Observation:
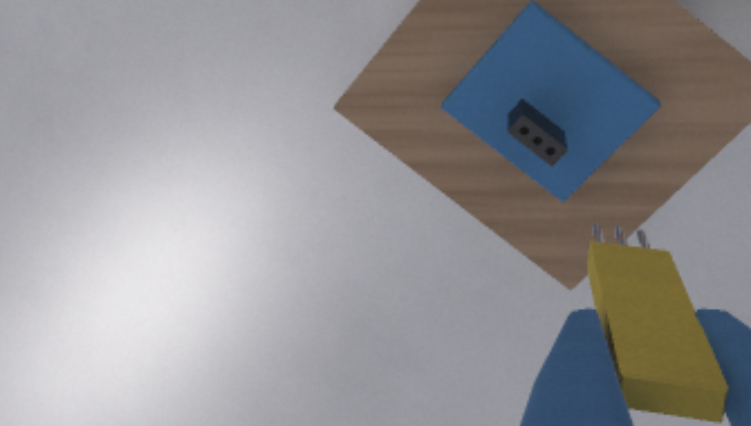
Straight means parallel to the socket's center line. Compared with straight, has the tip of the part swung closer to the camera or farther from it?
farther
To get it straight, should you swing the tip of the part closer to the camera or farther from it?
closer
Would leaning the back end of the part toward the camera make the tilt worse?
Yes
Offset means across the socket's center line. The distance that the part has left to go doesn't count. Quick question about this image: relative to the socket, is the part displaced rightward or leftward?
It's displaced rightward.
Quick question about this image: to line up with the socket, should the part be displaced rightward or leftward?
It should be displaced leftward.
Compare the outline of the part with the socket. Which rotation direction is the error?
Counterclockwise
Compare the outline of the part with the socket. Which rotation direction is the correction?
Clockwise
